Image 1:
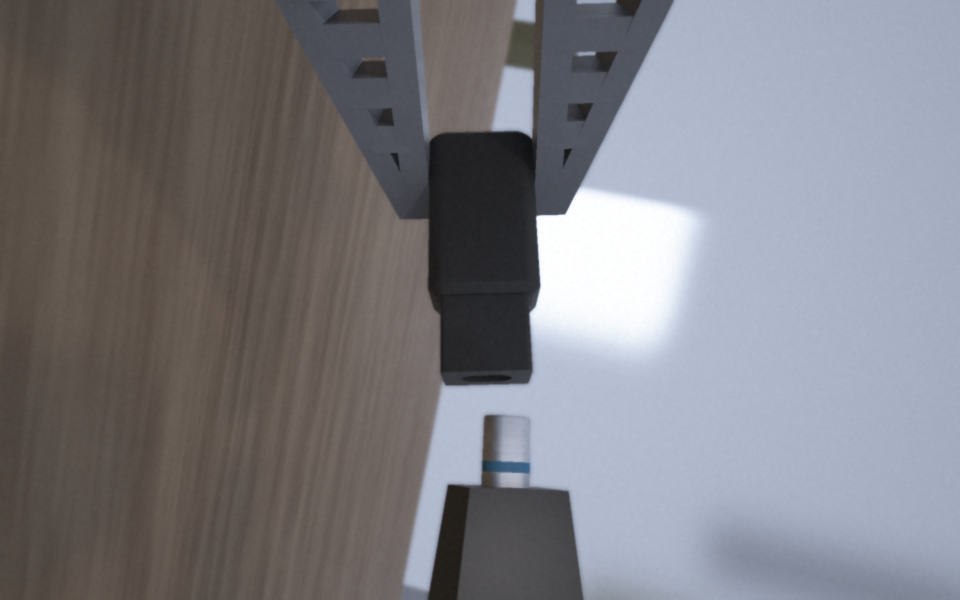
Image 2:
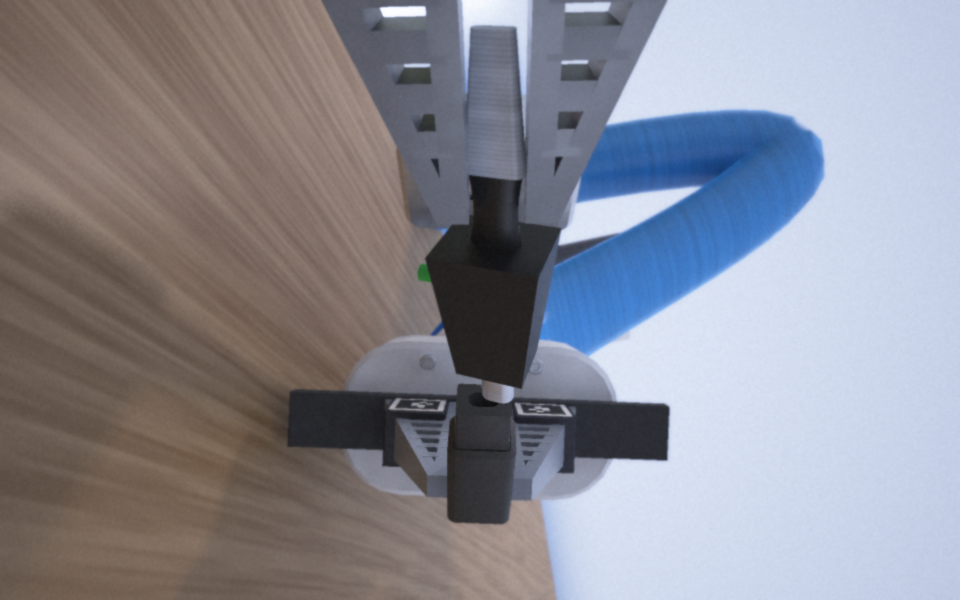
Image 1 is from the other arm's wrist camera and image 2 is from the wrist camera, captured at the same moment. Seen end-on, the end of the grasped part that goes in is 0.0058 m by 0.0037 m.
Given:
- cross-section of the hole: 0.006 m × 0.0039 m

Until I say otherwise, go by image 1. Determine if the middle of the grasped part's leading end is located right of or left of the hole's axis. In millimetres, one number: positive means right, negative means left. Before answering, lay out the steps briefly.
Tip at x=507, y=416, hole at x=486, y=378
Gap along the axis ≈ 4.1 mm
Pushed straight in, it lands at x=506, y=382
Its miss has a component of 19.2 px right
Scale that way ≈ 8.29 px/mm
Offset = 19.2 / 8.29 = 2.3 mm
So: +2.3
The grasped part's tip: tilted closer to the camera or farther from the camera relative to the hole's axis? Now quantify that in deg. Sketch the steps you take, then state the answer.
If it were straight, the grasped part would be seen about 82° from end-on
It's seen about 85° from end-on
Its back end leans 85 - 82 = 3° farther from the camera, so its tip points closer to the camera
So: closer, 3°
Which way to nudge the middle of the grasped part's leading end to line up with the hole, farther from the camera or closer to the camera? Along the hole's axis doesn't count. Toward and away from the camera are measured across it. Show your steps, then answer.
Image 1: tip at x=507, y=416, hole at x=486, y=378
Image 2: tip at x=497, y=394, hole at x=484, y=399
Let g be the gap along the axis, d the offset away from image 1's camera, and s the offset to the right in image 1
s ≈ 2.3 mm
In image 1 it looks 4.5 mm out along the axis: 0.98 g + 0.2 d = 4.5
In image 2 it looks 1.0 mm out along the axis: 0.72 g - 0.7 d + 0.03 s = 1.0
Solving: g = 4.0 mm, d = 2.8 mm
So: closer
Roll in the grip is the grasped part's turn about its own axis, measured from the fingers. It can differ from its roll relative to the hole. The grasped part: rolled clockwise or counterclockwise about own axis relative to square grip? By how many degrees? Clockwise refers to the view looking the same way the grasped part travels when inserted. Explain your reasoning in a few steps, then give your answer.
Across its tip, its midline runs from x=484, y=414 to x=529, y=417
Square in the fingers, that would run from x=483, y=415 to x=531, y=417
So it's rolled about 18° clockwise
So: clockwise, 18°
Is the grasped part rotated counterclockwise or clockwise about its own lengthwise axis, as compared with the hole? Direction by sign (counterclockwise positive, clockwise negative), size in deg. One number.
-18
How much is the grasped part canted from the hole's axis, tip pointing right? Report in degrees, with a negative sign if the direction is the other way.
+4
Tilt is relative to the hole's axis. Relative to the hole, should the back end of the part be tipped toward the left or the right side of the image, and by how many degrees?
Toward the right side, 4 degrees
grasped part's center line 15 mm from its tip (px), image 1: x=503, y=552
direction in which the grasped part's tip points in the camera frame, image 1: [0.04, -0.95, 0.30]
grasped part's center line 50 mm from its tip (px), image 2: x=494, y=117
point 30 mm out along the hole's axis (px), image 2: x=491, y=261
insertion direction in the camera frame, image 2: [-0.04, 0.83, 0.55]
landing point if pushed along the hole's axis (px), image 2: x=496, y=410
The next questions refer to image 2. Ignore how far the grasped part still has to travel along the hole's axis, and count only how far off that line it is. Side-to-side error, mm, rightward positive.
2.5 mm
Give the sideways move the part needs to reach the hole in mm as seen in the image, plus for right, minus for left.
-2.5 mm
